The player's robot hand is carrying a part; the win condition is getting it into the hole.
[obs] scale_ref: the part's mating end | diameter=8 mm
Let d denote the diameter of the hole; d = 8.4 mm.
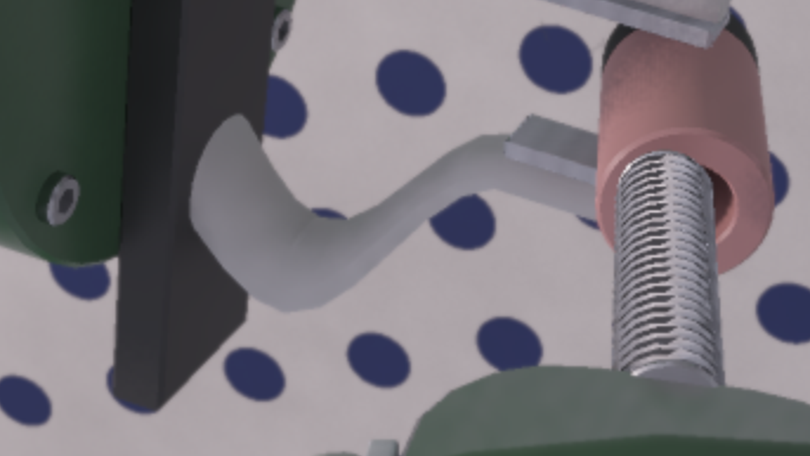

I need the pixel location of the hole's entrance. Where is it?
[685, 208]

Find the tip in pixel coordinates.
[664, 190]

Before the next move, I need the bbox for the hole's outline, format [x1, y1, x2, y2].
[635, 165, 734, 250]

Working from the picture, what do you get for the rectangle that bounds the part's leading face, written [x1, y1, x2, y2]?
[617, 148, 711, 230]

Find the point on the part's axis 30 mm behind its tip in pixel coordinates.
[668, 413]

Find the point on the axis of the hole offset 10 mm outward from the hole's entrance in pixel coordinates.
[687, 272]

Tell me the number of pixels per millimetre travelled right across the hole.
11.9

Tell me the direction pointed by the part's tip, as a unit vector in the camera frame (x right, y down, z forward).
[-0.02, -0.49, 0.87]

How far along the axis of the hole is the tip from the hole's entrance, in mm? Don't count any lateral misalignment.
3.3 mm

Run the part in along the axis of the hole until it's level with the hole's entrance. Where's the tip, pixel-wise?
[663, 170]

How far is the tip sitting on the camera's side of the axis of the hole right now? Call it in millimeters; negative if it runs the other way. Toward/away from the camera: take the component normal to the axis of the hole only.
+3.8

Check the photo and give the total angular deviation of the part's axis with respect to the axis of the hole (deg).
0.0°
